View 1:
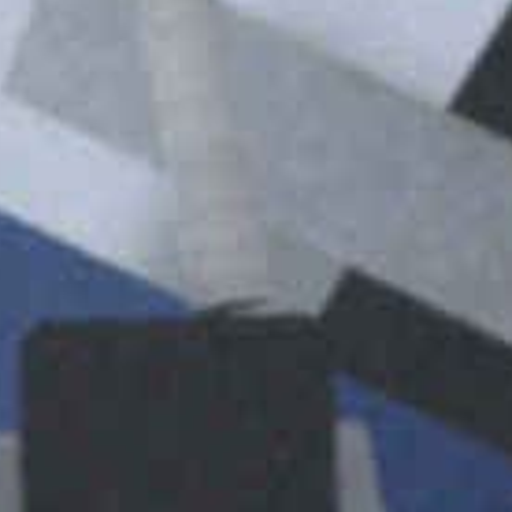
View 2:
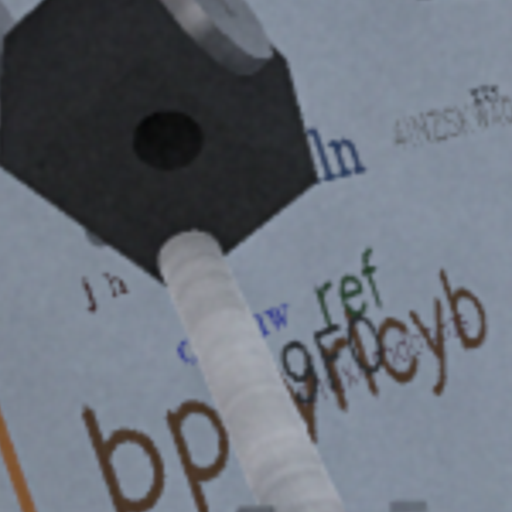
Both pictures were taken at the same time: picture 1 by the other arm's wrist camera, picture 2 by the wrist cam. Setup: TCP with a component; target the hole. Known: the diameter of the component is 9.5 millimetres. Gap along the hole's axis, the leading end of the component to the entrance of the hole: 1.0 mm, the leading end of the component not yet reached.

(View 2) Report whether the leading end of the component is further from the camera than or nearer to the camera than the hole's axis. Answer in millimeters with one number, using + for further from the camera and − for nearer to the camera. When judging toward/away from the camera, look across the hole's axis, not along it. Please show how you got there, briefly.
View 2: leading end at (189, 256), hole at (168, 140)
View 1: leading end at (233, 306), hole at (125, 317)
Let g be the gap along the axis, d the offset away from view 2's camera, and s the offset to the right in view 2
s ≈ 1.0 mm
In view 2 it looks 17.4 mm out along the axis: 0.55 g + 0.84 d = 17.4
In view 1 it looks 1.0 mm out along the axis: 1.0 g = 1.0
Solving: g = 1.0 mm, d = 20.1 mm
Answer: 20.1
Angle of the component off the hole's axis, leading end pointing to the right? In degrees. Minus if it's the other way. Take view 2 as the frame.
-11
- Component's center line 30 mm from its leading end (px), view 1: (190, 61)
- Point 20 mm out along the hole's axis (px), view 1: (121, 125)
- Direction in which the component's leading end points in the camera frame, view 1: [0.18, 0.97, -0.19]
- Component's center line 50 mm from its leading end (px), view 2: (296, 499)
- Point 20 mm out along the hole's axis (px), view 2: (178, 227)
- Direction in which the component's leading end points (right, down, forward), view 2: [-0.36, -0.63, 0.69]
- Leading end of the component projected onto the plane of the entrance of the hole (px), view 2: (188, 252)
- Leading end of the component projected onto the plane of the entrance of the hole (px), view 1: (233, 315)
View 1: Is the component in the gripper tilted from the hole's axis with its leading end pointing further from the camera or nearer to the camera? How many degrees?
Nearer, 7°
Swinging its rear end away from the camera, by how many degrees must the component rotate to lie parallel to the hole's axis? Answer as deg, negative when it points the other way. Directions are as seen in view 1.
-7
